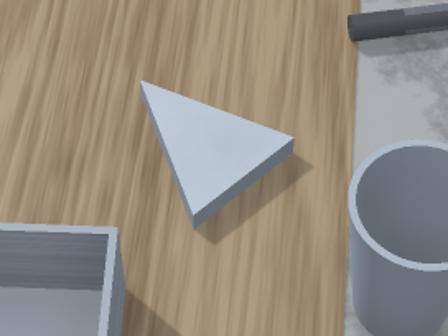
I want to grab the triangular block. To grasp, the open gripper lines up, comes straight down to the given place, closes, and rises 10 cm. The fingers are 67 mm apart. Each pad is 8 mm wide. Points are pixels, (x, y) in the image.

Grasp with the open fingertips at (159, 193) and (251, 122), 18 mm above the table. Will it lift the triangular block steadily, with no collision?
No.
